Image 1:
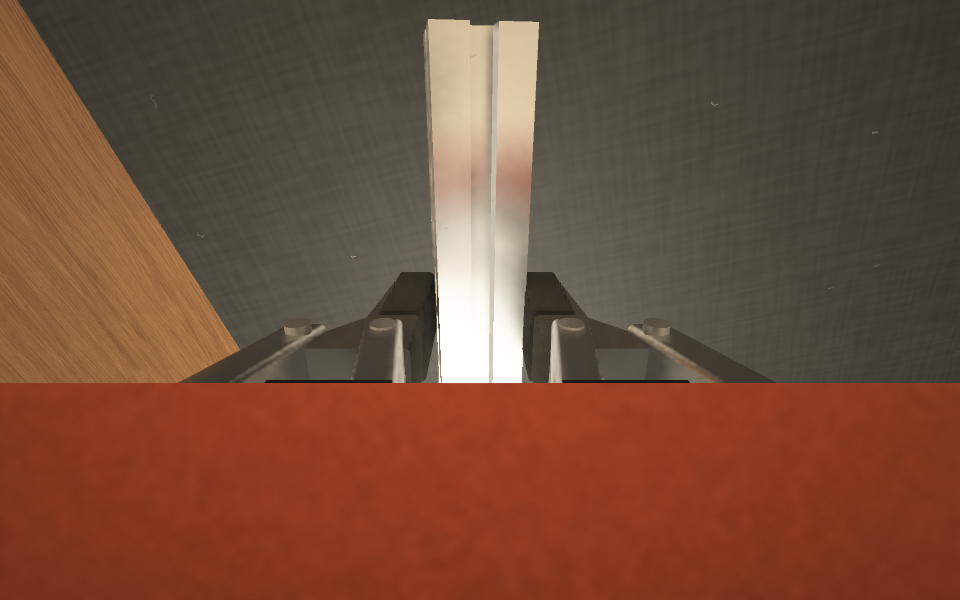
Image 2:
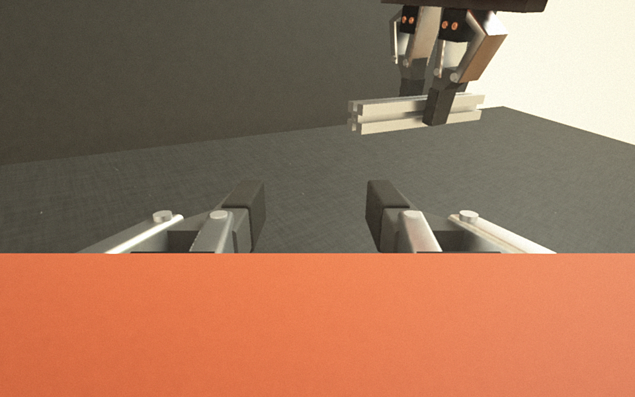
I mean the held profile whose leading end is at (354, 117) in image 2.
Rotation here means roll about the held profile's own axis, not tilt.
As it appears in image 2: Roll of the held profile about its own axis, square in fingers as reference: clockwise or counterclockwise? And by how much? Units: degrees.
Counterclockwise, 8.7 deg
